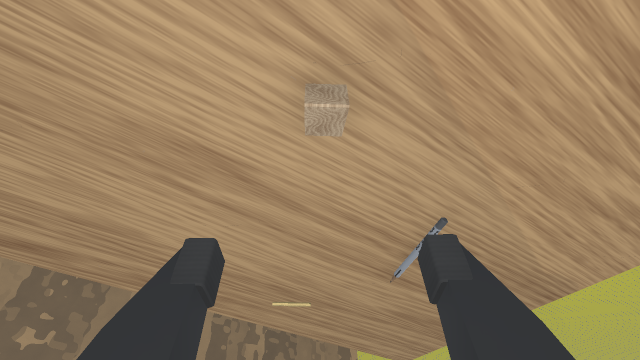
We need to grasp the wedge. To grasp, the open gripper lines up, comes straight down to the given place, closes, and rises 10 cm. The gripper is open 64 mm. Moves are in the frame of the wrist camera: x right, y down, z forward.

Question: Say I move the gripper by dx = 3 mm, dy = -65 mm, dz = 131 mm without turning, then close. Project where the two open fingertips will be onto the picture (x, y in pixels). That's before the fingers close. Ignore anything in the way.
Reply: [281, 122] and [367, 120]

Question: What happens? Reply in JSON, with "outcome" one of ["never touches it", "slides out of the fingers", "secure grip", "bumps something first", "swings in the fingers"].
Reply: {"outcome": "secure grip"}

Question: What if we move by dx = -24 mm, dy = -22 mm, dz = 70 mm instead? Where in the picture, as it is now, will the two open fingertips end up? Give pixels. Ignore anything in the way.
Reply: [217, 181] and [334, 179]

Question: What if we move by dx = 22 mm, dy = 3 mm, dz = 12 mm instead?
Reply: [293, 252] and [471, 249]
